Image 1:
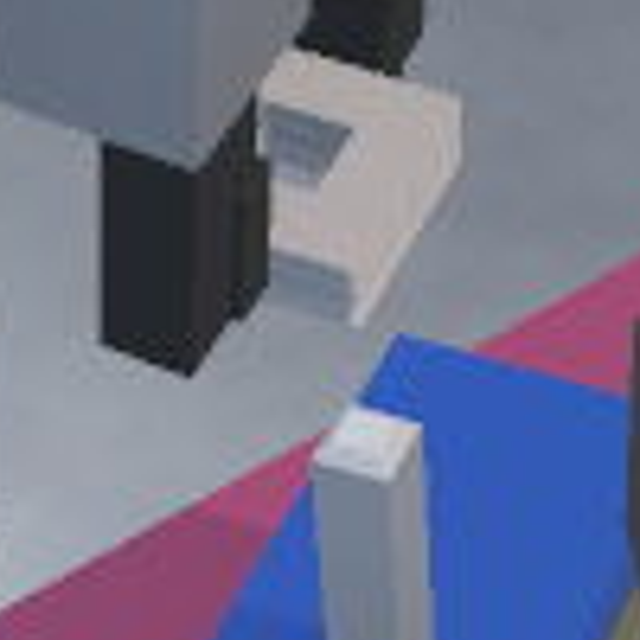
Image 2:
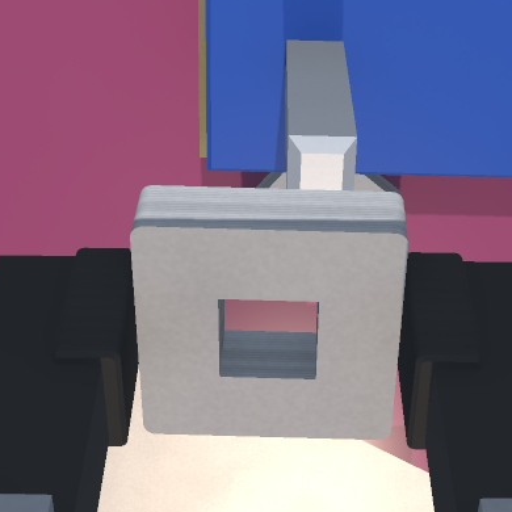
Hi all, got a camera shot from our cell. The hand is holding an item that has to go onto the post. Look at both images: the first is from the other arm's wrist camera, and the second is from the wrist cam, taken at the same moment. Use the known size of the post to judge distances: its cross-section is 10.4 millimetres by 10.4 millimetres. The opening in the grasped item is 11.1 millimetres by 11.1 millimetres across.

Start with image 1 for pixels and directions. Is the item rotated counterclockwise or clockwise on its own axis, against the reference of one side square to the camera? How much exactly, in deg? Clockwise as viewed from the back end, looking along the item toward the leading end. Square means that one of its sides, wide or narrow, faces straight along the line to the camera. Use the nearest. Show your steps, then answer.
Across its leading end, its midline runs from (169, 164) to (411, 242)
Square to the camera, that would run from (155, 203) to (422, 202)
So it's rolled about 25° clockwise
=> 25 degrees clockwise
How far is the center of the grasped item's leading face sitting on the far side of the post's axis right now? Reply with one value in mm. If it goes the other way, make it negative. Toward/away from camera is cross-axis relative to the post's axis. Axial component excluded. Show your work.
Image 1: leading end at (288, 203), post at (365, 430)
Image 2: leading end at (270, 294), post at (321, 173)
Let g be the gap along the axis, d the offset away from image 1's camera, and s the offset to the right in image 1
s ≈ -6.7 mm
In image 1 it looks 25.4 mm out along the axis: 0.7 g + 0.72 d + 0.01 s = 25.4
In image 2 it looks -7.1 mm across the axis (right is positive): 0.93 d + 0.37 s = -7.1
Solving: g = 41.5 mm, d = -5.0 mm
=> -5.0
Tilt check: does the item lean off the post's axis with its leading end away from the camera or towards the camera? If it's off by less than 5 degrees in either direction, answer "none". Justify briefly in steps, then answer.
If it were straight, the item would be seen about 49° from end-on
It's seen about 46° from end-on
Its back end leans 49 - 46 = 3° towards the camera, so its leading end points away from the camera
=> none
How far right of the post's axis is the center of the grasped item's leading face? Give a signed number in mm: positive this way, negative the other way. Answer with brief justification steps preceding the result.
Leading end at (288, 203), post at (365, 430)
Gap along the axis ≈ 41.7 mm
Pushed straight on, it lands at (312, 464)
Its miss has a component of 55.4 px left
Scale that way ≈ 8.26 px/mm
Offset = 55.4 / 8.26 = 6.7 mm
=> -6.7
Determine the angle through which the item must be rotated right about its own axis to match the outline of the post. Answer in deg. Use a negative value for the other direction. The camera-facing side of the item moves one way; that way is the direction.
-1
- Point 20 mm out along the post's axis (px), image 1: (356, 310)
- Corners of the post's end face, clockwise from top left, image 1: (352, 406), (399, 419), (378, 455), (330, 441)
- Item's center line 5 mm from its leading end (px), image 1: (288, 170)
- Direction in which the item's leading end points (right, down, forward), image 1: [-0.01, 0.73, 0.68]
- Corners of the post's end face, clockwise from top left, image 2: (301, 153), (343, 154), (341, 192), (299, 191)
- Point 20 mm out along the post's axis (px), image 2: (326, 235)
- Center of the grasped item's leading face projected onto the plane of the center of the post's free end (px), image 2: (272, 149)
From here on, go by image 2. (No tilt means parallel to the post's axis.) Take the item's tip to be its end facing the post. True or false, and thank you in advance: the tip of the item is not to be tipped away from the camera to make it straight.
False
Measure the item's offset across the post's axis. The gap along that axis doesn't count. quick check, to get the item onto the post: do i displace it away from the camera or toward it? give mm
away from the camera, 4.1 mm
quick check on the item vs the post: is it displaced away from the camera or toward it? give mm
toward the camera, 4.1 mm
